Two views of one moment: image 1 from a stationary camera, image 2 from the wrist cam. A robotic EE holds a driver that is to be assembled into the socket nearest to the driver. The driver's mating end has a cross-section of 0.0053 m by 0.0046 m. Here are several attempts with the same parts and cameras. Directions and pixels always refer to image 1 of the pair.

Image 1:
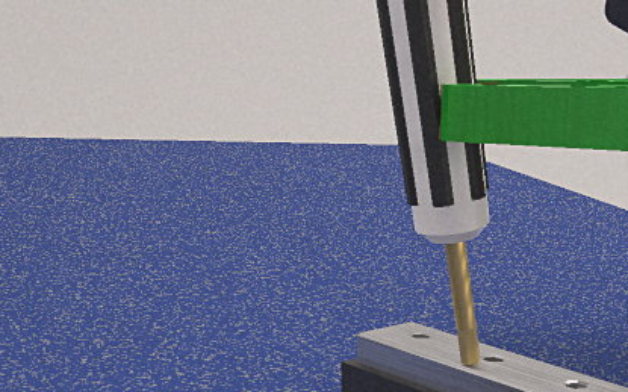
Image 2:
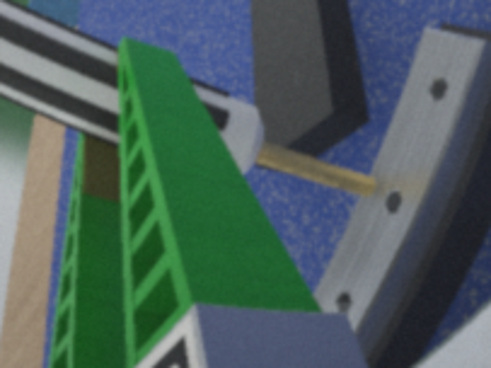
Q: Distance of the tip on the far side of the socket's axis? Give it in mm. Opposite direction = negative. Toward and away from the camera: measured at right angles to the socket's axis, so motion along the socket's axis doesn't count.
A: -6
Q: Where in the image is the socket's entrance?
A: [493, 358]
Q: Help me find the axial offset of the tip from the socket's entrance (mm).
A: 1 mm

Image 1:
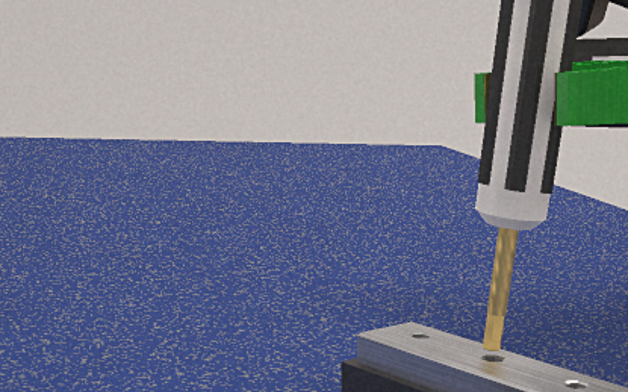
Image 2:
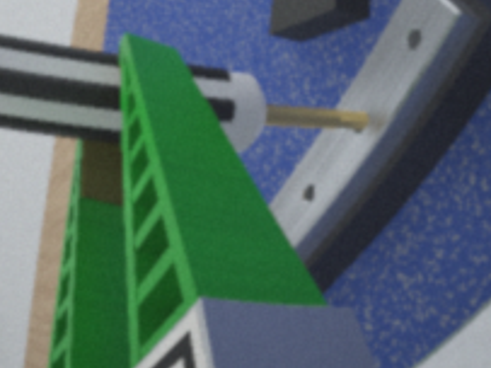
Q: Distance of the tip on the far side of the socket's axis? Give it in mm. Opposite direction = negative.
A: 4
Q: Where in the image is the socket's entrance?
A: [493, 358]
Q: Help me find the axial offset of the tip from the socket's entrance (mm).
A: 1 mm

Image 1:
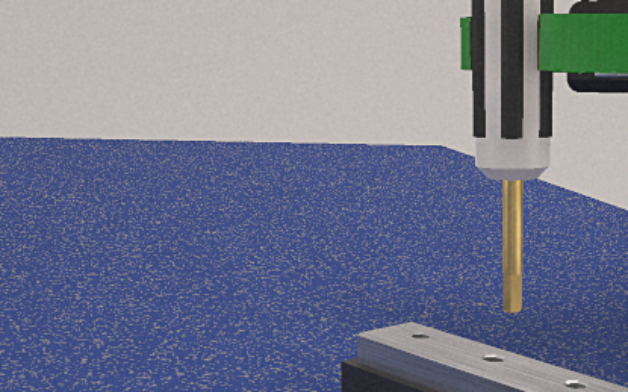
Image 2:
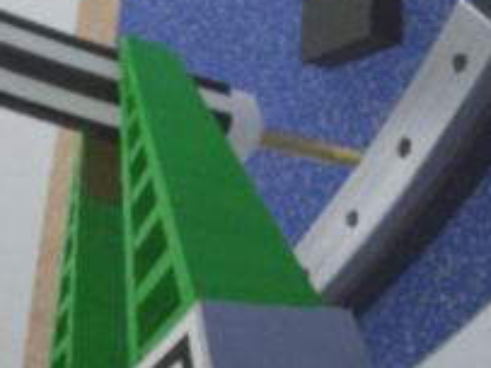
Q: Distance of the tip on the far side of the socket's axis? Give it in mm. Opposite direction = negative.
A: -3
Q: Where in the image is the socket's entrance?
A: [493, 358]
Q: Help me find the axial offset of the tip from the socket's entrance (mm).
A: 14 mm
